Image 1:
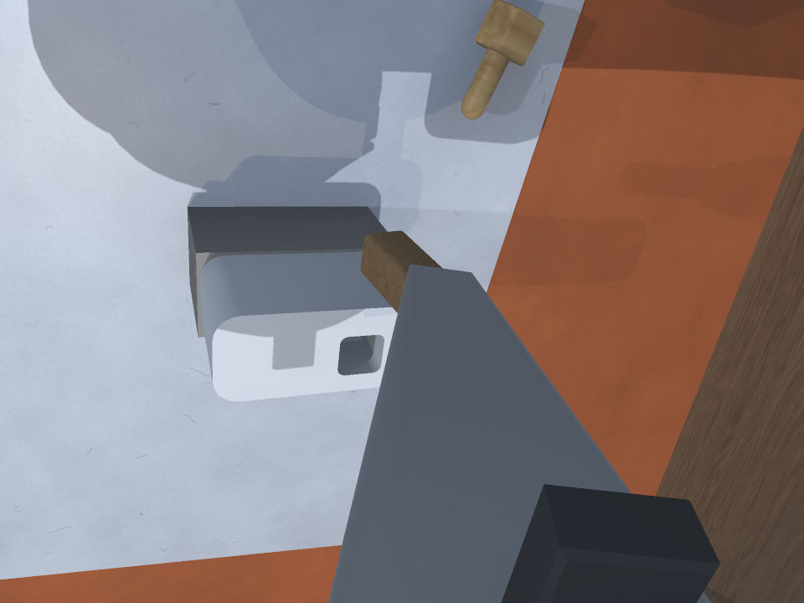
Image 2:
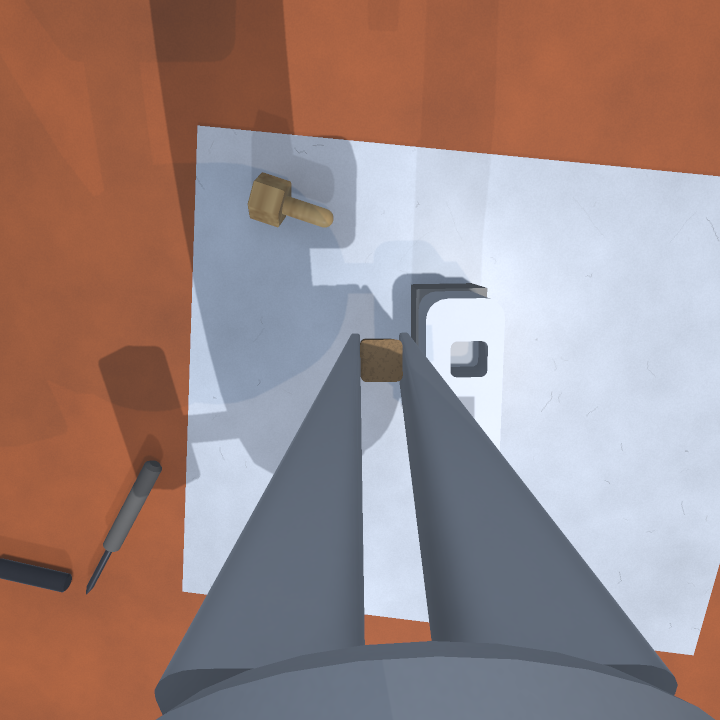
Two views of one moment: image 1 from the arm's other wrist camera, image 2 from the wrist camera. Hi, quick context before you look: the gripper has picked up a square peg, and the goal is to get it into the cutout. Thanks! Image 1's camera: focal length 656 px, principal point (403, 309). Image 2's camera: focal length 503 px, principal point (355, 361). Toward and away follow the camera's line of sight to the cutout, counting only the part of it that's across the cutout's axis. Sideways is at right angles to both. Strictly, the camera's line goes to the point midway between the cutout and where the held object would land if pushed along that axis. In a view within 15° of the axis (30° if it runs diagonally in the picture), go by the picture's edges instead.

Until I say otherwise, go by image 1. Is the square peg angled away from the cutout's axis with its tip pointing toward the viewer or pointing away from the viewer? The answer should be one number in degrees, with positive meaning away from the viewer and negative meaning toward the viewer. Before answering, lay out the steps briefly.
Tip at (382, 252)
10 mm back along its center line: (400, 270)
If it were straight, that would be at (394, 269)
The difference has a component of 4.0 px away from the viewer
At about 3.34 px/mm, that's 4.0 / 3.34 = 1.2 mm
Its back end leans asin(1.2 / 10) = 7° that way, so its tip points toward the viewer
So: -7
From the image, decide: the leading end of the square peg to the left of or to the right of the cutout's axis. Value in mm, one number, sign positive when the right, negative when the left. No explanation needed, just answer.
19.7
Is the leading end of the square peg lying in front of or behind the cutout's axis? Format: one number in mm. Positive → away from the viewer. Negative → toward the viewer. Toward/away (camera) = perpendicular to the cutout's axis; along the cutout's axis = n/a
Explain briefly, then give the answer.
Image 1: tip at (382, 252), cutout at (361, 355)
Image 2: tip at (376, 355), cutout at (469, 359)
Let g be the gap along the axis, d the offset away from image 1's camera, and s the offset to the right in image 1
s ≈ 19.7 mm
In image 1 it looks -21.4 mm out along the axis: 0.62 g + 0.79 d - 0.07 s = -21.4
In image 2 it looks -24.0 mm across the axis (right is positive): 0.99 d + 0.12 s = -24.0
Solving: g = 1.6 mm, d = -26.6 mm
So: -26.6
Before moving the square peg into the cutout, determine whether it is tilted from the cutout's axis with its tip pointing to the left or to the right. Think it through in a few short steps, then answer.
Tip at (382, 252)
10 mm back along its center line: (400, 270)
If it were straight, that would be at (394, 269)
The difference has a component of 4.1 px to the right
At about 3.98 px/mm, that's 4.1 / 3.98 = 1.0 mm
Its back end leans asin(1.0 / 10) = 6° that way, so its tip points to the left
So: Left
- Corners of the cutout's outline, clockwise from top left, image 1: (340, 337), (385, 334), (380, 372), (336, 376)
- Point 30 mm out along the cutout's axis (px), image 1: (394, 420)
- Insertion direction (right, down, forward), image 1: [-0.33, -0.49, 0.80]
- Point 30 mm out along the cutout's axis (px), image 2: (485, 379)
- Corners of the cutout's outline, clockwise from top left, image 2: (450, 341), (488, 341), (487, 377), (450, 377)
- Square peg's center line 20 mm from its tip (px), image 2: (378, 357)
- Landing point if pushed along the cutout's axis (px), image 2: (376, 354)
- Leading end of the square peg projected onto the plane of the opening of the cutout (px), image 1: (381, 250)
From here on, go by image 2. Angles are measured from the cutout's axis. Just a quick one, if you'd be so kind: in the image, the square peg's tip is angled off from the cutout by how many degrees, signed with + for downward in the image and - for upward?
+9°
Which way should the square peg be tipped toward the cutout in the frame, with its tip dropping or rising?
rising
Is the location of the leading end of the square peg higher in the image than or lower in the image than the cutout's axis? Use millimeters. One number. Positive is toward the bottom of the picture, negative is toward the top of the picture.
-1.5
